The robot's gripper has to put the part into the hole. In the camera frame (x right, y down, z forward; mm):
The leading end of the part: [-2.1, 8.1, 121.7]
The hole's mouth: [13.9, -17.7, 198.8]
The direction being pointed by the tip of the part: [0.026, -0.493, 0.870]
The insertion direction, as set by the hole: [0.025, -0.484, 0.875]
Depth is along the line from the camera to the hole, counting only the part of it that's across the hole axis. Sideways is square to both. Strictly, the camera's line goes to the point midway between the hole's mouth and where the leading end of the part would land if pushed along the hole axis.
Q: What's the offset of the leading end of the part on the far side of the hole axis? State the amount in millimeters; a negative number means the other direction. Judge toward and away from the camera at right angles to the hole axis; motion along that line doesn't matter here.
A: -15.2
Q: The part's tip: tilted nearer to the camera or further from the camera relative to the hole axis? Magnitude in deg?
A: 1 degree nearer
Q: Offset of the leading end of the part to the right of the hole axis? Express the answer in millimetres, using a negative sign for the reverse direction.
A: -13.5
